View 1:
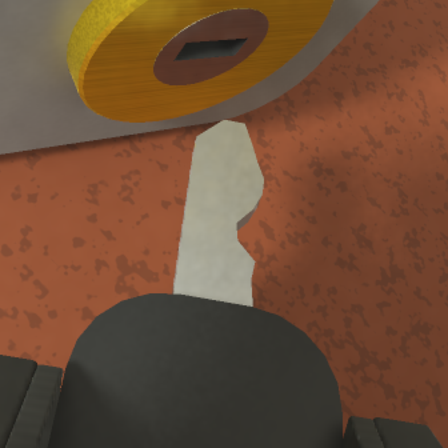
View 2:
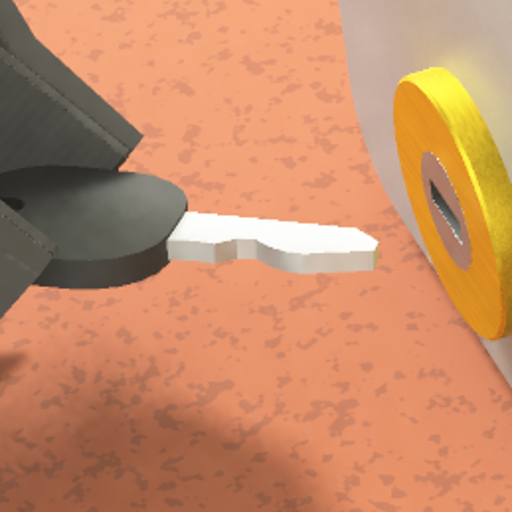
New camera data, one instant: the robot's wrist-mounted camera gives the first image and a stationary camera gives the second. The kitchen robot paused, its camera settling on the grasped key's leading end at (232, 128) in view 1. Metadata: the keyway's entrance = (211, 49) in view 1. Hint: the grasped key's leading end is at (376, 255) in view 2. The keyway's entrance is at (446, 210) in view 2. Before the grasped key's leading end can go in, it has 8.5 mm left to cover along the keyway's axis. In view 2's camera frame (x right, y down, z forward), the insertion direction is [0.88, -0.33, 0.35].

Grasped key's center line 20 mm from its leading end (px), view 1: (214, 292)
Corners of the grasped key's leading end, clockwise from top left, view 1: (224, 119), (244, 123), (240, 137), (220, 133)
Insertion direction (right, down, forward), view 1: [-0.39, -0.87, 0.29]
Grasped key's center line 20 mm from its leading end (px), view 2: (192, 237)
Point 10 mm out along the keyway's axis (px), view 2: (359, 239)
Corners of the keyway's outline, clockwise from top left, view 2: (429, 177), (460, 222), (462, 244), (432, 199)
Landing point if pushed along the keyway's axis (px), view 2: (449, 231)
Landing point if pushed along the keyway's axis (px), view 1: (201, 64)

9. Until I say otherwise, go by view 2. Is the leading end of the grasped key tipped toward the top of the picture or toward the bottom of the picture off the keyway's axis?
Down

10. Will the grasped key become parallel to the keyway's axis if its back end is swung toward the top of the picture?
No

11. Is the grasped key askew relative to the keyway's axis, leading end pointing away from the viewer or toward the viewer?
Toward

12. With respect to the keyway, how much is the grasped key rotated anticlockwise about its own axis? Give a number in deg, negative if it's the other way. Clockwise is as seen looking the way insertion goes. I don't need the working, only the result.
16.6

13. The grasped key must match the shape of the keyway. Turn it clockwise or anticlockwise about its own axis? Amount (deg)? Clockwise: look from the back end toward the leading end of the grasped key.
Clockwise, 16.6°

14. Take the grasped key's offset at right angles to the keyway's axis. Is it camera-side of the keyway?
No.

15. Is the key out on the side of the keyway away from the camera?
Yes
